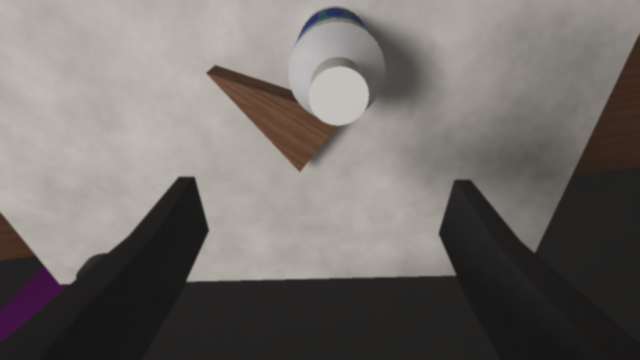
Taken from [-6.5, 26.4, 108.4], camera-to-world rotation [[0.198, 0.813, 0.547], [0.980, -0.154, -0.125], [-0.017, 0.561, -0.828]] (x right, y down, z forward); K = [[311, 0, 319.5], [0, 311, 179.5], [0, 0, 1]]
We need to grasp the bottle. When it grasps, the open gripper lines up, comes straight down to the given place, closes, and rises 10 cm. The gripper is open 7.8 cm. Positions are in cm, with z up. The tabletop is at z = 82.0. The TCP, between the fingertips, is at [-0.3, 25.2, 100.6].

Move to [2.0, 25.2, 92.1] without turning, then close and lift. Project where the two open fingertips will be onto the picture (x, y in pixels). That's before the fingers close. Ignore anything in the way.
[266, 145] and [399, 146]

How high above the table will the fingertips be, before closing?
10.1 cm

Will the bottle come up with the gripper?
No.
